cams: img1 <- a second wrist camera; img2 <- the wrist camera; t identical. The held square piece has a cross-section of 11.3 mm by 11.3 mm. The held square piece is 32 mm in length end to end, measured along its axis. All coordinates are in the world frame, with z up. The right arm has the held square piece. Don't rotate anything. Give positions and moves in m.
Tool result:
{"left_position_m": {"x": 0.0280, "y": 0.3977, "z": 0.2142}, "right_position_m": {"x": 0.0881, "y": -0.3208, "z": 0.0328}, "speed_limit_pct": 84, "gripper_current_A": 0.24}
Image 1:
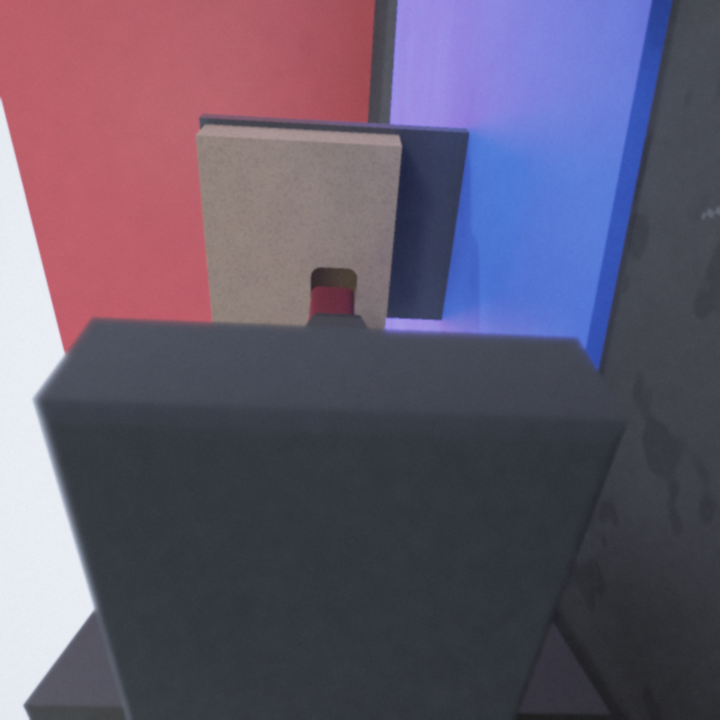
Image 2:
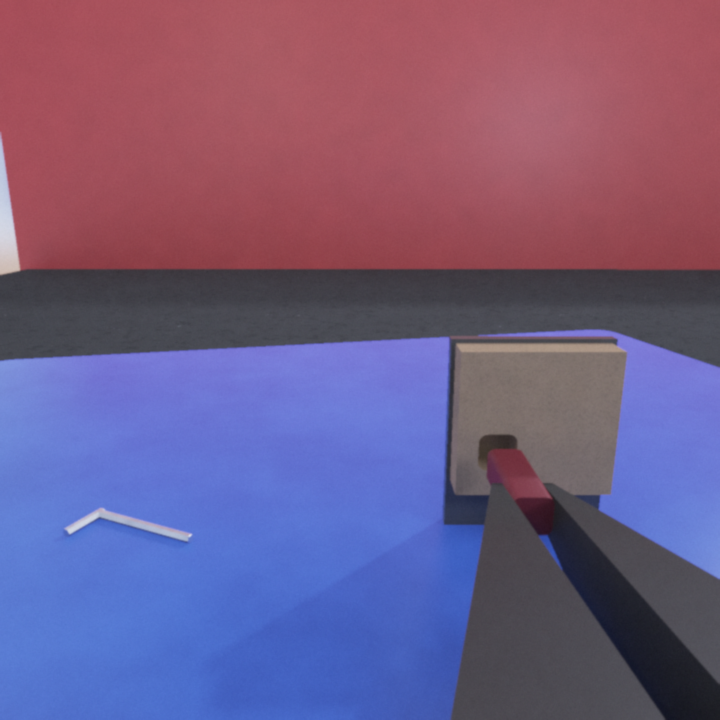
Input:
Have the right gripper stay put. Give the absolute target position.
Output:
{"x": 0.0881, "y": -0.3208, "z": 0.0328}
